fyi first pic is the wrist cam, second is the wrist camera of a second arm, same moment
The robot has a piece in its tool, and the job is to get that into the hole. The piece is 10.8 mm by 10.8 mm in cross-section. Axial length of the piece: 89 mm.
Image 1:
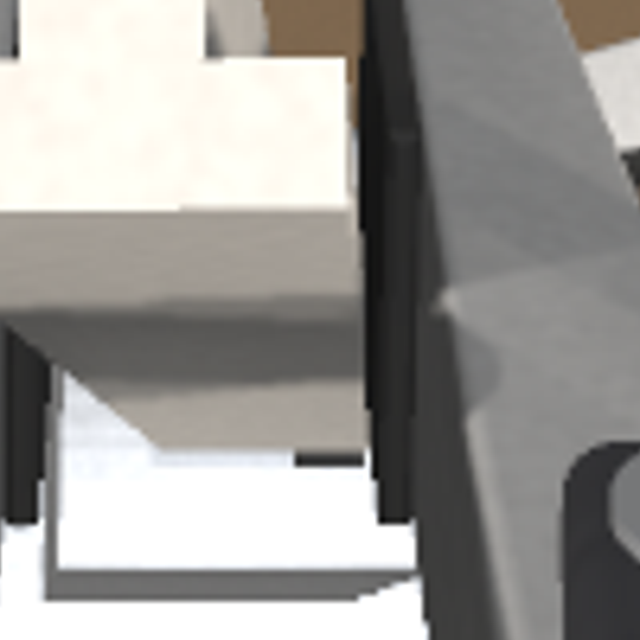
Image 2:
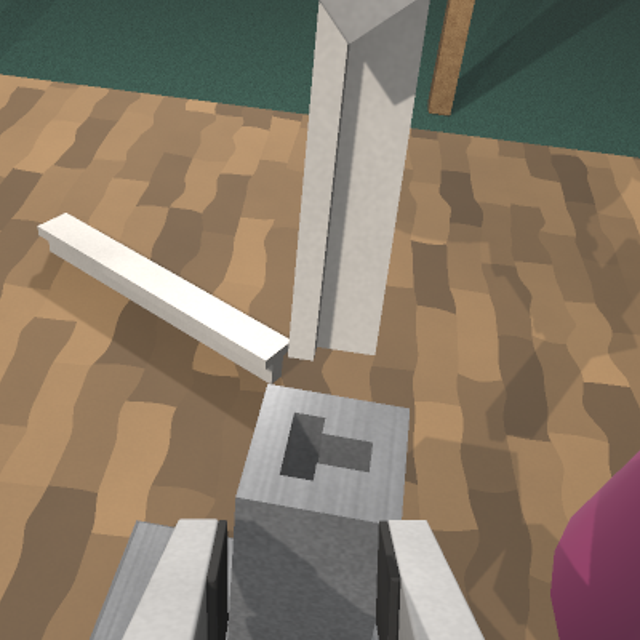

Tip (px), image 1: [267, 335]
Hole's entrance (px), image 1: [257, 350]
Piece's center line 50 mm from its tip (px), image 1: [210, 200]
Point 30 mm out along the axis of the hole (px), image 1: [310, 276]
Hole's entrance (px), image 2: [329, 449]
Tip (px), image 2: [335, 340]
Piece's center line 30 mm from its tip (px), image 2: [362, 116]
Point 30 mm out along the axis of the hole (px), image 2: [355, 283]
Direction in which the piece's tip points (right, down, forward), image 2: [-0.09, 0.86, 0.50]
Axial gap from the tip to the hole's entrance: 20 mm
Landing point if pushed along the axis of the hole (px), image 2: [320, 441]
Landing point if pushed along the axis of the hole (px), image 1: [237, 377]
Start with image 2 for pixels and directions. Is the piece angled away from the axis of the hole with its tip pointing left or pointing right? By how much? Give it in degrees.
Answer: Right, 1°
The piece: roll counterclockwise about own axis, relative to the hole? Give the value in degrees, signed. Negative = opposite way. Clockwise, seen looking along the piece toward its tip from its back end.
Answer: 0
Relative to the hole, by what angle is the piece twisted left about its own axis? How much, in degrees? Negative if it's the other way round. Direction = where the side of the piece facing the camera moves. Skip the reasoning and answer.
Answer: 0
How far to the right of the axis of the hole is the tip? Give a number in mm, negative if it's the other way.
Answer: -1
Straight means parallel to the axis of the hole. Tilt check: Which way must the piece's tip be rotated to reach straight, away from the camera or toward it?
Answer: The tip must be rotated 8° away from the camera.
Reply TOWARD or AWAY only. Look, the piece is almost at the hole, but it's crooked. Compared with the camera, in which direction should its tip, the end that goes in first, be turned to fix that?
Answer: AWAY
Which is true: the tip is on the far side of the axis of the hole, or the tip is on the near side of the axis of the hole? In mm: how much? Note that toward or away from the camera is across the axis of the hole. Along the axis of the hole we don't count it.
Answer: Far side, 1 mm
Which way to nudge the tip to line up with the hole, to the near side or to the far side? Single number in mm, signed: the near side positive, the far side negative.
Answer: 1
